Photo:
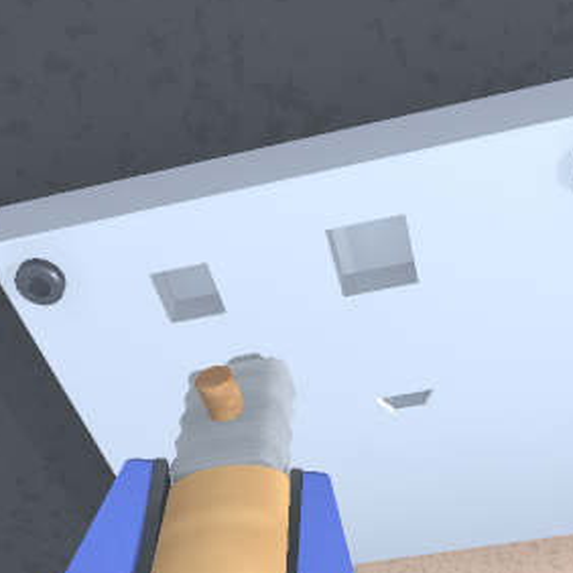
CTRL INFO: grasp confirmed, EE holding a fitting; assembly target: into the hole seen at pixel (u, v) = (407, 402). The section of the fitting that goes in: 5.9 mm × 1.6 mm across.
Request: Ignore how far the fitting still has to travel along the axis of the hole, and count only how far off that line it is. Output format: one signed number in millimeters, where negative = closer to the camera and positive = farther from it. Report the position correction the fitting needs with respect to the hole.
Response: 22.5
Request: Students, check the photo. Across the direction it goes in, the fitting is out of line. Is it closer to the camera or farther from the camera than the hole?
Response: Closer
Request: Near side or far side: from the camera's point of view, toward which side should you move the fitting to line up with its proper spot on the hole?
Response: Far side
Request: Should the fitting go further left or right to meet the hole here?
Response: right
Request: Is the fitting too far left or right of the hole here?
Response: left
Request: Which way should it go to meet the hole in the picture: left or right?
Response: Right
